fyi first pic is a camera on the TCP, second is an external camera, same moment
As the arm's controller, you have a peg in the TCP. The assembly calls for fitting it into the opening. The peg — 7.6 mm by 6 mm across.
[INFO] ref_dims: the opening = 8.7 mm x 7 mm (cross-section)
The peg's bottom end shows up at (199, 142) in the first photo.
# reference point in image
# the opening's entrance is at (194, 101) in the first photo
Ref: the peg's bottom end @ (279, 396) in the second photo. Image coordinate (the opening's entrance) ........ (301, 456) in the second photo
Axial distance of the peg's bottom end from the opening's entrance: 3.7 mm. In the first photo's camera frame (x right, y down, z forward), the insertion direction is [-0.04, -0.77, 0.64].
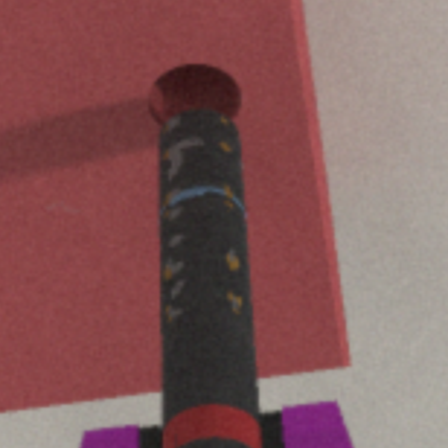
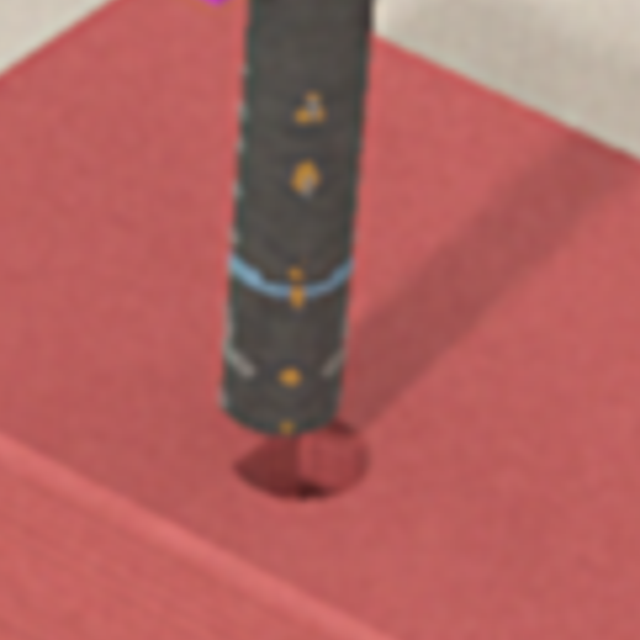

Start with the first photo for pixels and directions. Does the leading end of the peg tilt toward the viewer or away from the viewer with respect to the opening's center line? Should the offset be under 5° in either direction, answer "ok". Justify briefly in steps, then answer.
If it were straight, the peg would be seen about 41° from end-on
It's seen about 38° from end-on
Its tail end leans 41 - 38 = 3° toward the viewer, so its leading end points away from the viewer
Answer: ok

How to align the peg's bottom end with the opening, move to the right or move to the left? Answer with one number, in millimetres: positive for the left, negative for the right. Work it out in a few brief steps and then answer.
Leading end at (199, 142), opening at (194, 101)
Gap along the axis ≈ 3.7 mm
Pushed straight in, it lands at (197, 115)
Its miss has a component of 2.3 px to the right
Scale that way ≈ 10.81 px/mm
Offset = 2.3 / 10.81 = 0.2 mm
Answer: +0.2

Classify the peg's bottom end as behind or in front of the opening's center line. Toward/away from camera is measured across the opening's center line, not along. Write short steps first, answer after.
The first photo: leading end at (199, 142), opening at (194, 101)
The second photo: leading end at (279, 396), opening at (301, 456)
Let g be the gap along the axis, d the offset away from the first photo's camera, and s the offset to the right in the first photo
s ≈ 0.2 mm
In the first photo it looks 3.7 mm out along the axis: 0.64 g + 0.77 d = 3.7
In the second photo it looks -1.4 mm across the axis (right is positive): -0.71 d - 0.7 s = -1.4
Solving: g = 3.6 mm, d = 1.8 mm
Answer: behind
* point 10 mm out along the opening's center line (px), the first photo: (198, 174)
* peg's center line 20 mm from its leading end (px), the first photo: (205, 292)
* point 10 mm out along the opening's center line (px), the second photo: (304, 324)
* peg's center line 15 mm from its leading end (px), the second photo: (294, 200)
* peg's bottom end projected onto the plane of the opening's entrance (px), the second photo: (278, 444)

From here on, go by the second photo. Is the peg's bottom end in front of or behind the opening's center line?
behind

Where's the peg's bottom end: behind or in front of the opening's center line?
behind
